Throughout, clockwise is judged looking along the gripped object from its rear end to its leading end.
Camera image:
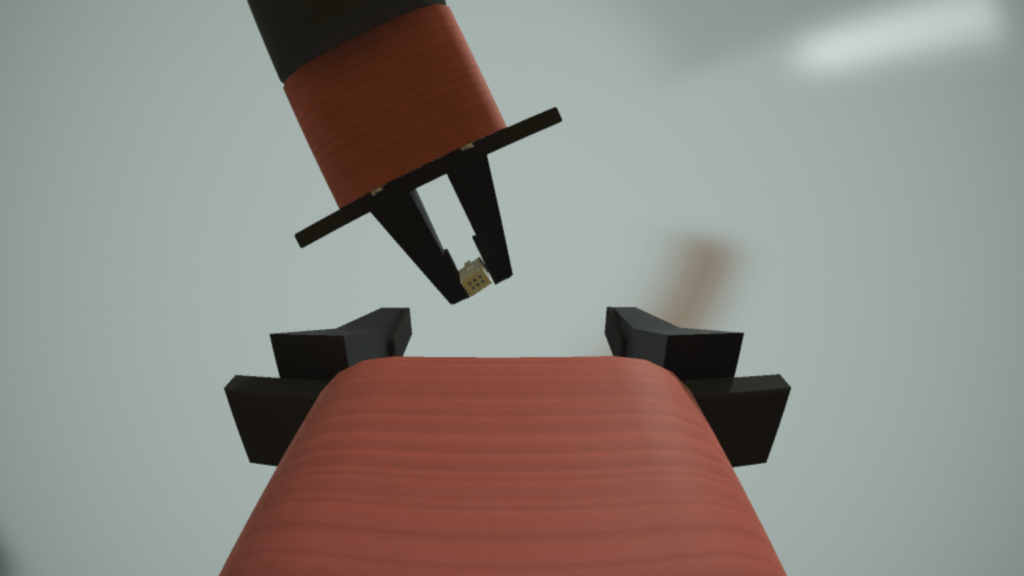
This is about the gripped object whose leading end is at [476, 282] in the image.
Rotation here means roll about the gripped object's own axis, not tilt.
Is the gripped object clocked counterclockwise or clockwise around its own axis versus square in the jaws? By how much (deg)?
8° clockwise

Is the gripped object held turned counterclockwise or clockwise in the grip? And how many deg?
8° clockwise
